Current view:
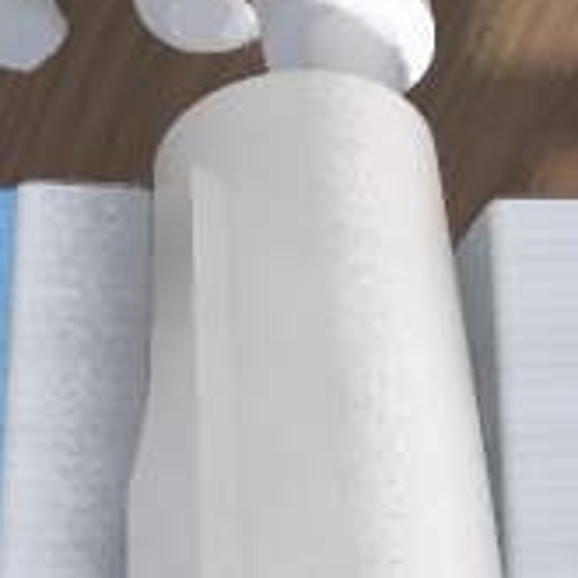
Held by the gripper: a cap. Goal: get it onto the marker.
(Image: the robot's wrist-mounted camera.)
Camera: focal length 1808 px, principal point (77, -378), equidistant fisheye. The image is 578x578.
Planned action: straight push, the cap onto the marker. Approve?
No. Tilt the cap's back end 6.2° to the near side, pivoting on its leading end. Shift the cap 4.8 mm right. Then slide it straight on.
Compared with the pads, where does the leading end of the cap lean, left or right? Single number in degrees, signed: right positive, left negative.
0.3
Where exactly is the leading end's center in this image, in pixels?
(295, 167)
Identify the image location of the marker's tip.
(364, 121)
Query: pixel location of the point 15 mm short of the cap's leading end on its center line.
(311, 357)
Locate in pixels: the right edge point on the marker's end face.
(394, 116)
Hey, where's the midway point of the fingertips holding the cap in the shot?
(289, 262)
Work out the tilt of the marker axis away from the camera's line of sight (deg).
40.0
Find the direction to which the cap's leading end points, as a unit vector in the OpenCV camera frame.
[0.03, -0.50, 0.87]
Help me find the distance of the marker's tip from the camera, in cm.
11.8 cm
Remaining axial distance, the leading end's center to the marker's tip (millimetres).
3.7 mm
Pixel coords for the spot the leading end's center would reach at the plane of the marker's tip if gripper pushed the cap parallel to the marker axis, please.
(290, 129)
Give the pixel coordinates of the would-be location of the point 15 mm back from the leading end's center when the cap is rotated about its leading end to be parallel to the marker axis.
(317, 337)
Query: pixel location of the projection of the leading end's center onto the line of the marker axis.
(371, 158)
